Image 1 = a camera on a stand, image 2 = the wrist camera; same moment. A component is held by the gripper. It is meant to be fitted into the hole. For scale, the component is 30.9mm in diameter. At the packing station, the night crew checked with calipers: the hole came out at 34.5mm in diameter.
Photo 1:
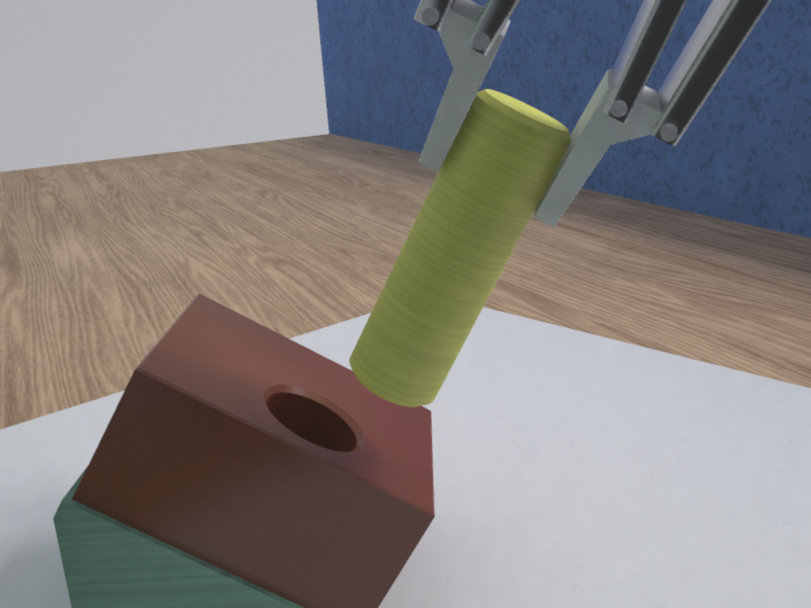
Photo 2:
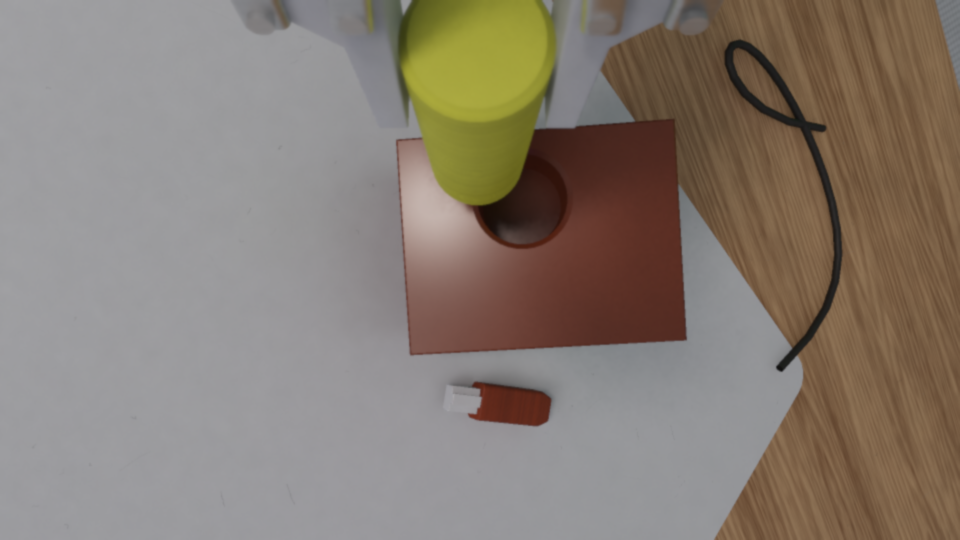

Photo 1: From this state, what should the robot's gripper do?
Tilt the component's tail end 3° right and 5° away from the camera, pivoting on its leading end. Shift the component 1.62 cm left and 0.91 cm away from the camera. Then slide it straight in.
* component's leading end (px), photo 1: (390, 381)
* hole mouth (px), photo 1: (315, 417)
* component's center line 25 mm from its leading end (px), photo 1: (422, 317)
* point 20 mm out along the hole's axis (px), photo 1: (341, 369)
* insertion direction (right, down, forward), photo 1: [-0.48, 0.84, 0.26]
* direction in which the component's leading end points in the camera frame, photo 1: [-0.41, 0.84, 0.35]
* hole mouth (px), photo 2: (522, 198)
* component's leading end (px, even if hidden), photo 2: (477, 161)
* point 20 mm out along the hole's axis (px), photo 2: (522, 193)
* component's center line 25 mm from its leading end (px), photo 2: (477, 141)
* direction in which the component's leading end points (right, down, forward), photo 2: [0.00, 0.06, 1.00]
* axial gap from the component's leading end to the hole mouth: 2.80 cm
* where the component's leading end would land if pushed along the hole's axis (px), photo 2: (481, 172)
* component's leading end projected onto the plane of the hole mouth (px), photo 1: (351, 450)
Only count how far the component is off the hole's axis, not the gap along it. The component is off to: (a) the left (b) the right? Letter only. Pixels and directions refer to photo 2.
a
